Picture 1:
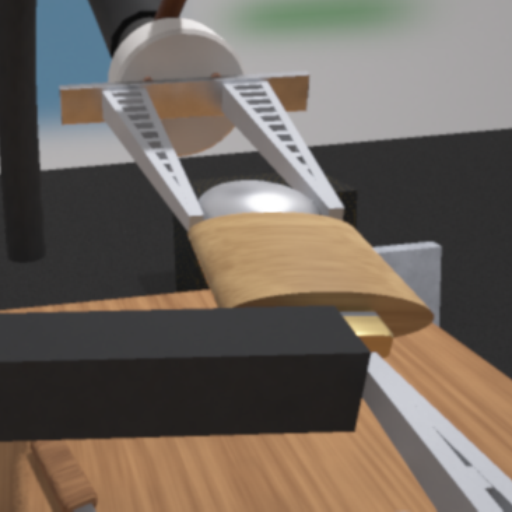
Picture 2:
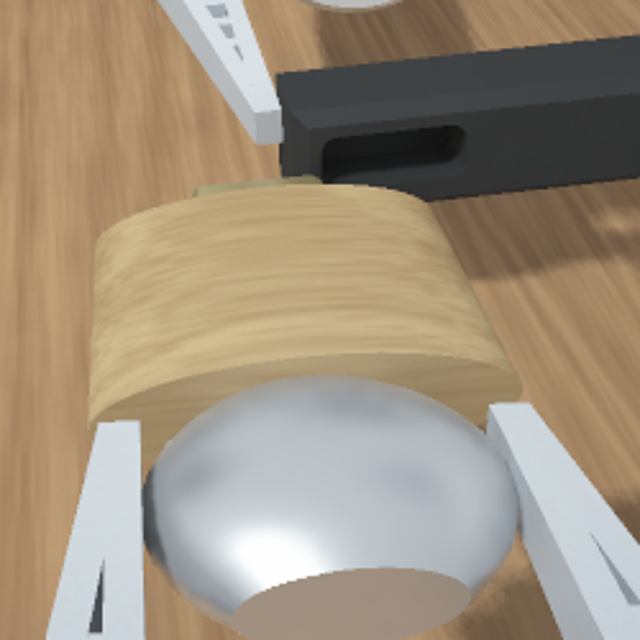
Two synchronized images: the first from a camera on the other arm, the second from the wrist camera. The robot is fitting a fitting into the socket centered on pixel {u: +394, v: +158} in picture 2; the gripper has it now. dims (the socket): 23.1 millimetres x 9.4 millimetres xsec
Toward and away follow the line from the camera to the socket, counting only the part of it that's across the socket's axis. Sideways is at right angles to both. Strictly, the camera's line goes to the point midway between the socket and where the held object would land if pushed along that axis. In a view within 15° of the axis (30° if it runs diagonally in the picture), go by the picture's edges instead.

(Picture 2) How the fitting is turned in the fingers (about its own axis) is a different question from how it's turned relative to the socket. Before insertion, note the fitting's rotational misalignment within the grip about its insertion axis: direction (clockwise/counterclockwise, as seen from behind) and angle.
Counterclockwise, 3.9°

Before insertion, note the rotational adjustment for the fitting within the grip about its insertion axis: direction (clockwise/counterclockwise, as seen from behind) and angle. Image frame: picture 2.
Clockwise, 3.9°

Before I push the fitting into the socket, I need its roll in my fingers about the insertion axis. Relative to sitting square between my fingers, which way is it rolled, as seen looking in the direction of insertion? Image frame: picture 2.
Counterclockwise

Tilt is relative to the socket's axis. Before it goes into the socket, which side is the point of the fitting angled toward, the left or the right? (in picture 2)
It's angled toward the right.

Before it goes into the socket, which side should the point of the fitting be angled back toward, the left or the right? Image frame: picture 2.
It should be angled back toward the left.

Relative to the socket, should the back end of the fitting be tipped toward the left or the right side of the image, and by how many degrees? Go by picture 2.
Toward the right side, 1.5 degrees

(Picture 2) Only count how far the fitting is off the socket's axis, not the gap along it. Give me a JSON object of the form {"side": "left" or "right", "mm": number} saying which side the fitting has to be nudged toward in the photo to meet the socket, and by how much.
{"side": "right", "mm": 22.2}

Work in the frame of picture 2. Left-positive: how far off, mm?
22.2 mm

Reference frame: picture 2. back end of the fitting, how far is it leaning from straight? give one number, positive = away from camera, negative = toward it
-1.8°

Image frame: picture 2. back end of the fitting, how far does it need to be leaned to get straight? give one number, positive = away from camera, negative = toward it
+1.8°
